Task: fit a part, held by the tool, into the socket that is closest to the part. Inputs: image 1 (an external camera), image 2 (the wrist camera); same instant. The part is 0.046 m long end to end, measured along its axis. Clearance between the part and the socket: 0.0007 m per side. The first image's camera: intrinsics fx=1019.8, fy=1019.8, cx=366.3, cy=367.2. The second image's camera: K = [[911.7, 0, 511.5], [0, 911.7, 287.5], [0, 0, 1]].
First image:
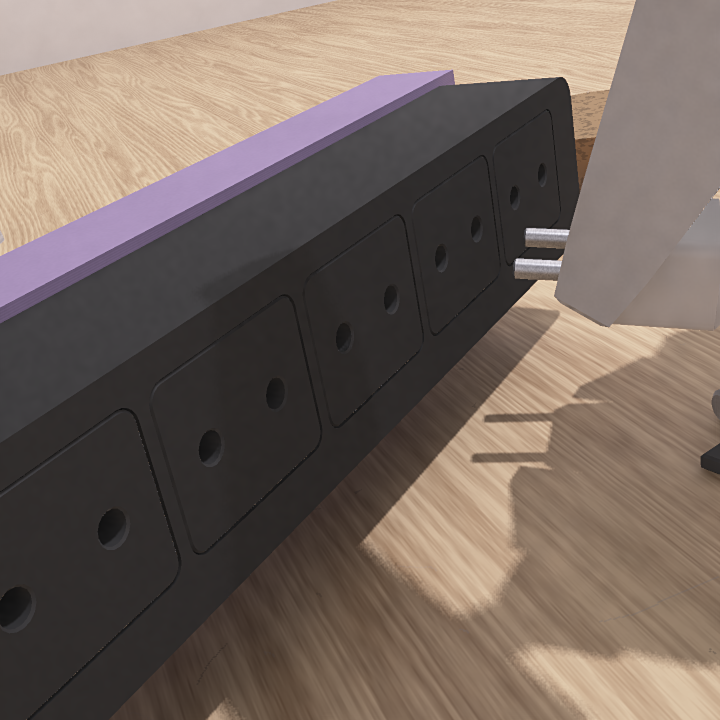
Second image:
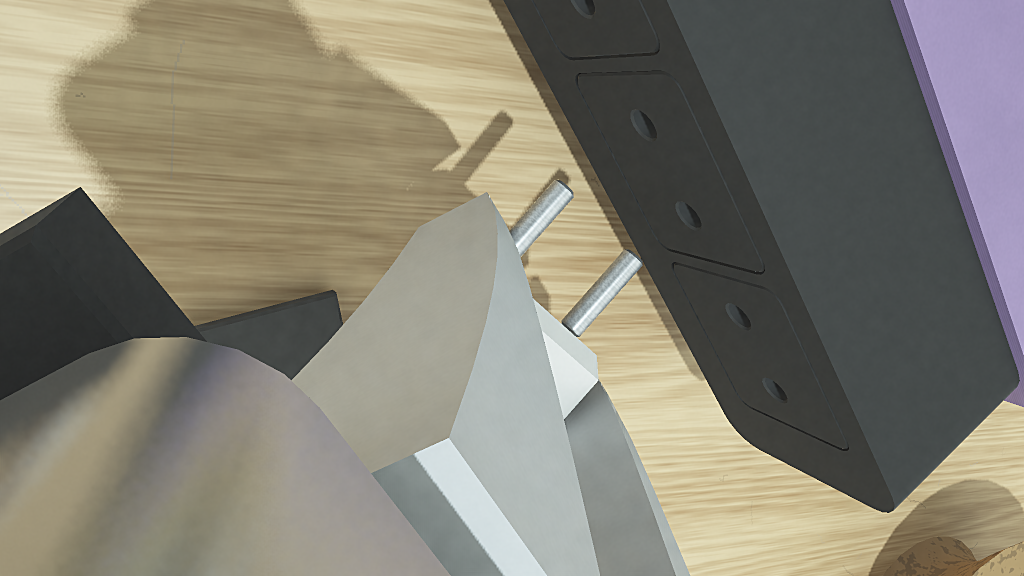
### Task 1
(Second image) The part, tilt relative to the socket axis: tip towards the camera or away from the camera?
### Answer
Towards

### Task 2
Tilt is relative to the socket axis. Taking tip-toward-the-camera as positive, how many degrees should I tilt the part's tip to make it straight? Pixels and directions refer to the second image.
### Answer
-14 degrees

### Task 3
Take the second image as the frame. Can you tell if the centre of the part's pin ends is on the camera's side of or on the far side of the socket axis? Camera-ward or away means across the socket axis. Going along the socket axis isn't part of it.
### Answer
Far side

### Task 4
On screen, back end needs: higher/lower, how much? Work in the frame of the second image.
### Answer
Higher, 10°

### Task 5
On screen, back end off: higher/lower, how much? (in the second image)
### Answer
Lower, 10°

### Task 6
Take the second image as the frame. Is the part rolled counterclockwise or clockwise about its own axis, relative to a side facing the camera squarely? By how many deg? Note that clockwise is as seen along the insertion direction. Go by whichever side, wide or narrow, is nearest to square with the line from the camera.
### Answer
27 deg clockwise
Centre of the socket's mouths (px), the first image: [459, 243]
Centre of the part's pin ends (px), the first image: [519, 252]
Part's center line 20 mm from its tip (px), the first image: [609, 257]
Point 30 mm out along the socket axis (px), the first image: [583, 245]
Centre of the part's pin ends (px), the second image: [601, 221]
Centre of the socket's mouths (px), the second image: [666, 171]
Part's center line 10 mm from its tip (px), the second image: [563, 265]
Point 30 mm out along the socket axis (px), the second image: [536, 274]
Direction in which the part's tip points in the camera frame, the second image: [0.66, -0.75, 0.01]
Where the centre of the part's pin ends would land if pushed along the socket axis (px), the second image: [660, 175]
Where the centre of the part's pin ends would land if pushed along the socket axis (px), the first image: [462, 250]

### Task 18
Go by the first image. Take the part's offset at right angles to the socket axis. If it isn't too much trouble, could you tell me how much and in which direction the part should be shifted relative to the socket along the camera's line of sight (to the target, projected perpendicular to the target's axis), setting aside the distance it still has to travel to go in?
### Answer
1.7 mm toward the camera

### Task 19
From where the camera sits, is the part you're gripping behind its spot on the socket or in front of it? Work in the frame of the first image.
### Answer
Behind
